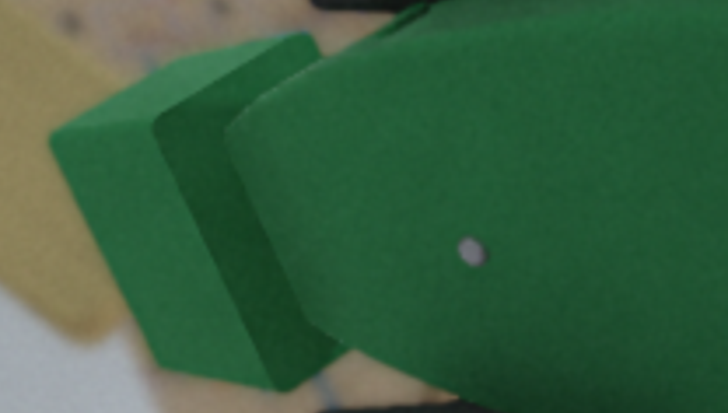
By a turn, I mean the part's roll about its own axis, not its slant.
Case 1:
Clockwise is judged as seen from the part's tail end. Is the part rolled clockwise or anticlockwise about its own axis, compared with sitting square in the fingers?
anticlockwise

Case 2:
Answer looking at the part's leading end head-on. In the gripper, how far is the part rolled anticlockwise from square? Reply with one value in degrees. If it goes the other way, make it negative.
-28

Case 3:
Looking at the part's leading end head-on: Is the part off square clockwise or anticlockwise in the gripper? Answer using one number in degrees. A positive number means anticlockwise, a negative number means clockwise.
-28

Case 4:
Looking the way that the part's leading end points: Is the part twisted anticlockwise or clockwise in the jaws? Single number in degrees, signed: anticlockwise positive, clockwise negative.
28
